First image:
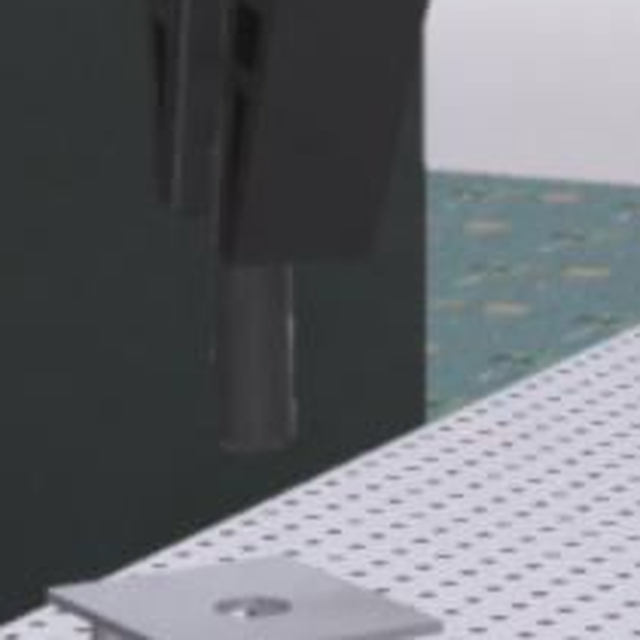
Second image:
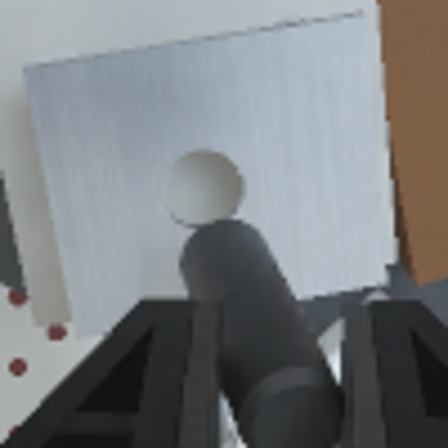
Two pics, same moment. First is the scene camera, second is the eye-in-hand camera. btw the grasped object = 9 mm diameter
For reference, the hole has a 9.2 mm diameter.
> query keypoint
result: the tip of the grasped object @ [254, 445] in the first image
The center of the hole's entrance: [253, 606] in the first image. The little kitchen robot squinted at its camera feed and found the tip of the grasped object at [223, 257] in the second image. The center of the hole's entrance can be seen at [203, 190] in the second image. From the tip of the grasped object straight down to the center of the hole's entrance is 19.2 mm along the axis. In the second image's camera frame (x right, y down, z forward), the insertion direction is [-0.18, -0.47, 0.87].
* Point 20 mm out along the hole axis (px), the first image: [251, 437]
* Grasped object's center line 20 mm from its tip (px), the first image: [250, 272]
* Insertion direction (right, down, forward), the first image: [-0.01, 0.97, 0.24]
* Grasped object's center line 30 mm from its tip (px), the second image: [284, 396]
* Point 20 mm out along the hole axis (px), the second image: [231, 259]
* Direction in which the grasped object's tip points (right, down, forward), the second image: [-0.19, -0.46, 0.87]
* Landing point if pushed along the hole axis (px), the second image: [196, 191]
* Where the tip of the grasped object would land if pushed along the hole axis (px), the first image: [256, 608]
